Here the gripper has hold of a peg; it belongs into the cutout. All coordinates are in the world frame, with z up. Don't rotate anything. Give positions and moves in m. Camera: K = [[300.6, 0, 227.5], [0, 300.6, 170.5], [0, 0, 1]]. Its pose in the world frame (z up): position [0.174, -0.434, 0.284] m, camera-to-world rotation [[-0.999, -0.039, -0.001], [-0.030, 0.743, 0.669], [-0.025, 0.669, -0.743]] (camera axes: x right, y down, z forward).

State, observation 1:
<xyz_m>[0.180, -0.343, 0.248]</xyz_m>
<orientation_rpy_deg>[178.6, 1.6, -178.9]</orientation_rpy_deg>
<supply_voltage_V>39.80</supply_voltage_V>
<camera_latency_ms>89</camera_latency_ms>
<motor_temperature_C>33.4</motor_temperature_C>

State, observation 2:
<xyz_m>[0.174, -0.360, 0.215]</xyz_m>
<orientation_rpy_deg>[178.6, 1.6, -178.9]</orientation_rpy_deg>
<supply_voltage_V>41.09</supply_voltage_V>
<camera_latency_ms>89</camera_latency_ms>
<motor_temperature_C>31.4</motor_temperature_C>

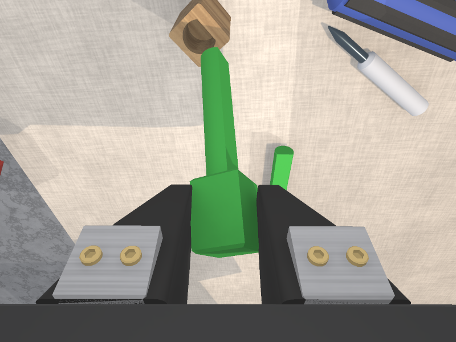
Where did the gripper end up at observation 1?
[0.180, -0.343, 0.248]

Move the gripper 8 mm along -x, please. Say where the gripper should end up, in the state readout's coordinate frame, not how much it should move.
[0.166, -0.360, 0.215]

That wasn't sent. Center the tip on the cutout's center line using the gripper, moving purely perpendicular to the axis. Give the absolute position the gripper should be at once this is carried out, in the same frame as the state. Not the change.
[0.181, -0.365, 0.215]
